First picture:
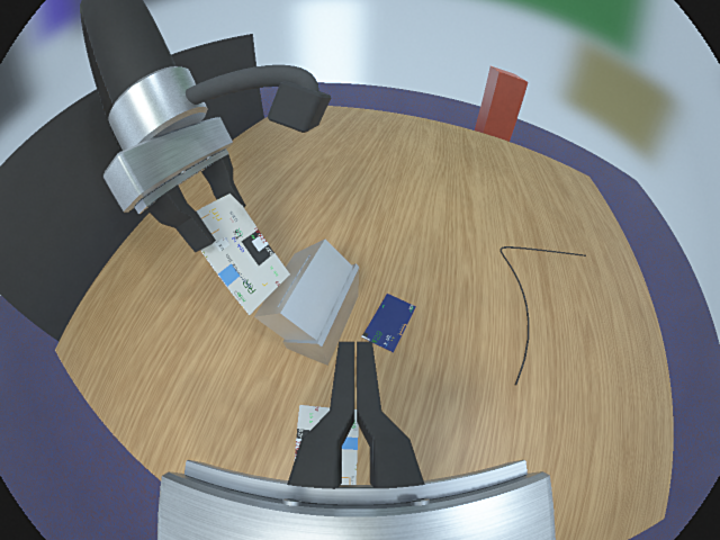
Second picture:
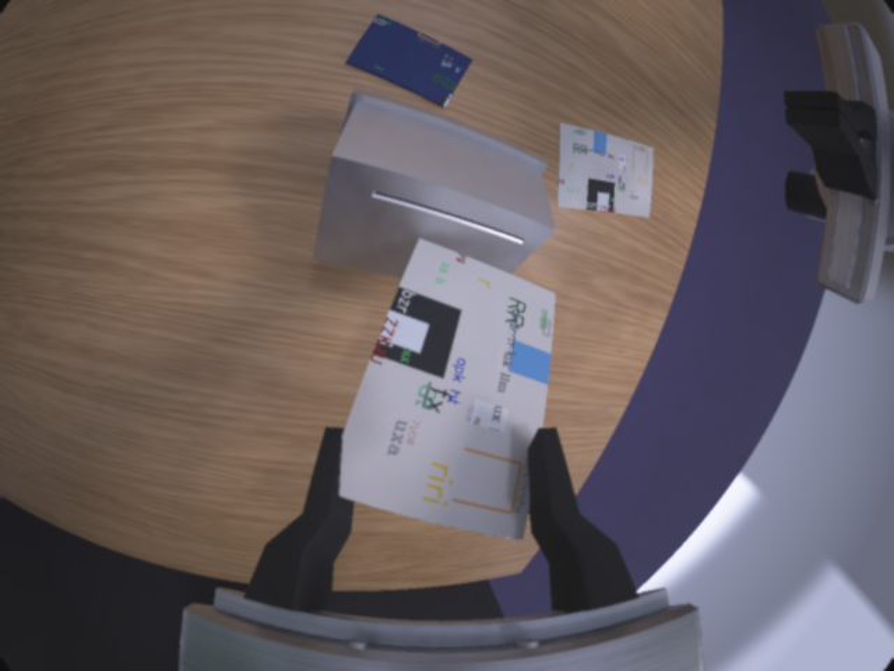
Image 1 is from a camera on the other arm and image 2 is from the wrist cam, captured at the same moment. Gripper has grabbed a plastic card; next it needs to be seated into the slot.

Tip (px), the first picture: (270, 293)
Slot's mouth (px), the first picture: (294, 279)
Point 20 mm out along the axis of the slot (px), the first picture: (276, 262)
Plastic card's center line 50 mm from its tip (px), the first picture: (233, 242)
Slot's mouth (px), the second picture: (454, 217)
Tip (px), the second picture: (490, 266)
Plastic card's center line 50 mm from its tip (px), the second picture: (460, 395)
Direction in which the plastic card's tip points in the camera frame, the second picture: [0.23, -0.83, 0.50]
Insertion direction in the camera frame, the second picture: [0.01, -0.90, 0.43]
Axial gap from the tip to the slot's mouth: 7.4 mm
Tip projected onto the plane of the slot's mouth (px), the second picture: (488, 250)
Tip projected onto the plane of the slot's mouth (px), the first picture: (277, 299)
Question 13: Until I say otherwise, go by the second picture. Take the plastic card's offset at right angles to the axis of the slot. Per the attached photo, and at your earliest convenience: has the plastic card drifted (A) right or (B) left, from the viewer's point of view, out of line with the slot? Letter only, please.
A
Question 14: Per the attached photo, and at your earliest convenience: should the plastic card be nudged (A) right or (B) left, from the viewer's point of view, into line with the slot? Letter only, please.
B
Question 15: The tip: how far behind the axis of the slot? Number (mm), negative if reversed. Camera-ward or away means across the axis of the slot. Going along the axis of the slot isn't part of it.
17.9
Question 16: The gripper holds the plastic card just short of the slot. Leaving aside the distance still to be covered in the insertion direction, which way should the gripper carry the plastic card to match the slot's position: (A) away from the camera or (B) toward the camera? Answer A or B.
B
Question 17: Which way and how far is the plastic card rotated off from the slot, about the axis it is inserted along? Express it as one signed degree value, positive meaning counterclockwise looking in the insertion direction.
+8°
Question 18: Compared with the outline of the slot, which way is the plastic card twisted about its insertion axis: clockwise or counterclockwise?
It's twisted counterclockwise.
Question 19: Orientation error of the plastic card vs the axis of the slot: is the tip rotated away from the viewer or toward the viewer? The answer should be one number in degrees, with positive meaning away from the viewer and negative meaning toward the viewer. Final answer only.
7
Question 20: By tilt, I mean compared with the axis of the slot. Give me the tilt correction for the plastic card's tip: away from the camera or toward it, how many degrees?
Toward the camera, 7°
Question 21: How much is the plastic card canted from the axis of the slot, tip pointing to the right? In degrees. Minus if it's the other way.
12
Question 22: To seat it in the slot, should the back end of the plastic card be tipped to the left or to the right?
right
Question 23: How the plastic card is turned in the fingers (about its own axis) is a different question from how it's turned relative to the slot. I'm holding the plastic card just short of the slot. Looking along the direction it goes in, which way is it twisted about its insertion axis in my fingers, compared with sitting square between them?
Clockwise
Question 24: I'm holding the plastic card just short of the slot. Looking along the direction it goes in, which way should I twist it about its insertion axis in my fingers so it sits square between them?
Counterclockwise
